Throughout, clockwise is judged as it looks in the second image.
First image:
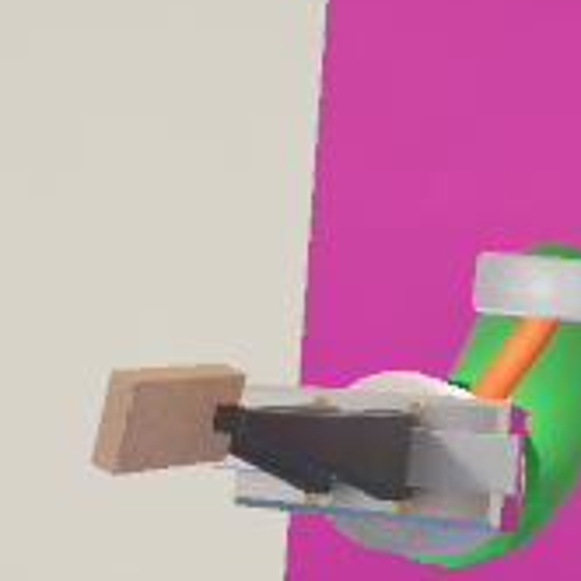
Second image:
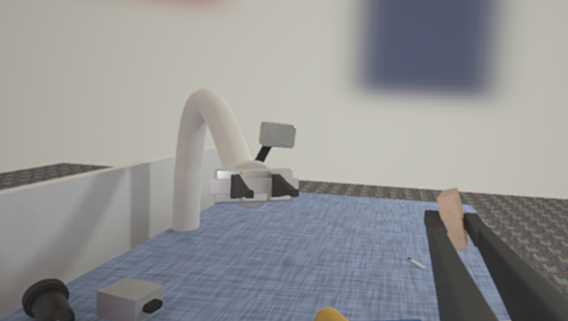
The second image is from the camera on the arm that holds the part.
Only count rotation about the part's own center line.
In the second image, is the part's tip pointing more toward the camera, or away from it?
Away

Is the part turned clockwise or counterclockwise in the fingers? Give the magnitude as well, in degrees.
Counterclockwise, 16°

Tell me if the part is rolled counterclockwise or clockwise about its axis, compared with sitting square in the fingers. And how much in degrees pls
Counterclockwise, 16°

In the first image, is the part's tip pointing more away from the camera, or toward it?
Toward
